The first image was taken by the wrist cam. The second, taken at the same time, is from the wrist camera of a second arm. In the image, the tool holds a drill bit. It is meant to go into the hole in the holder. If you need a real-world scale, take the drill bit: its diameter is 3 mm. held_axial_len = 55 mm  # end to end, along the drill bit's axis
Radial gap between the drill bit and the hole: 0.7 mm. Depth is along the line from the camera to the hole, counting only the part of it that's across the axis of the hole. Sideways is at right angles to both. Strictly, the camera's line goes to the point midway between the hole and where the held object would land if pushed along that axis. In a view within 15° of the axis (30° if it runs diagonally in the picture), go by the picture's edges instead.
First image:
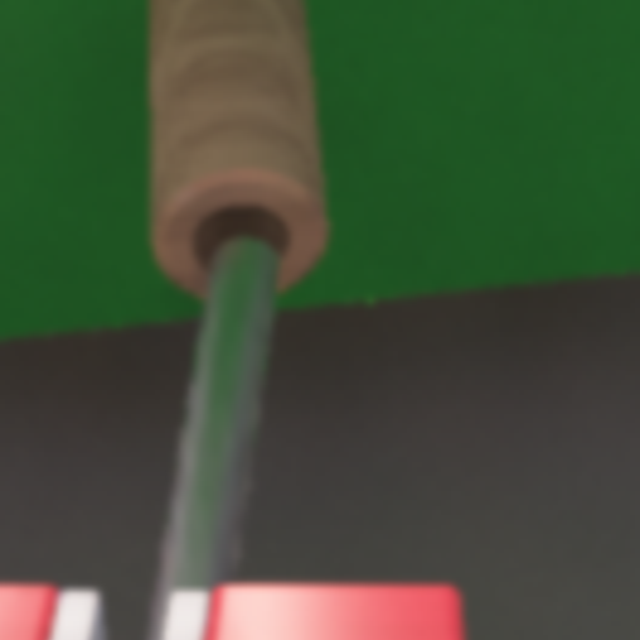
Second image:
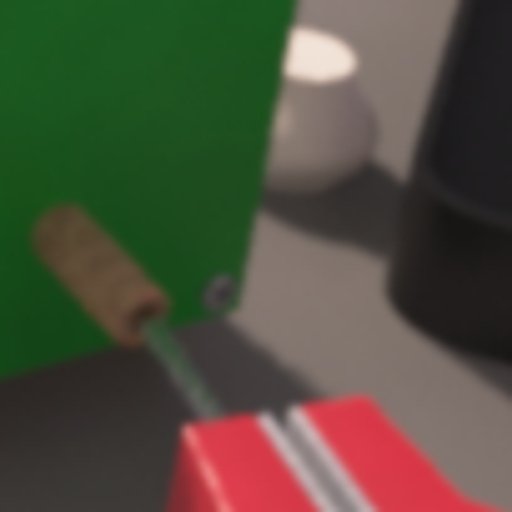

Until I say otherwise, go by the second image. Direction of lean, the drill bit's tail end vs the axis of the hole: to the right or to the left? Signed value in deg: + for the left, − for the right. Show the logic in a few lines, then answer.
Leading end at (150, 325)
10 mm back along its center line: (187, 380)
If it were straight, that would be at (198, 376)
The difference has a component of 11.1 px to the left
At about 8.77 px/mm, that's 11.1 / 8.77 = 1.3 mm
Its tail end leans asin(1.3 / 10) = 7° that way, so its leading end points to the right
=> 7
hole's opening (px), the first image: (241, 242)
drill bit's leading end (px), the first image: (246, 259)
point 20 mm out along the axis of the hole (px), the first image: (261, 585)
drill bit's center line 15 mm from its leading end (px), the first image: (205, 519)
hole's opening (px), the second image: (142, 320)
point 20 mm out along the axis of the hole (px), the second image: (241, 425)
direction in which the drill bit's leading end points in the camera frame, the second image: [-0.33, -0.47, 0.82]
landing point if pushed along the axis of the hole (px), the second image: (144, 319)
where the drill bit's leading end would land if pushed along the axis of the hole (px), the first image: (245, 239)
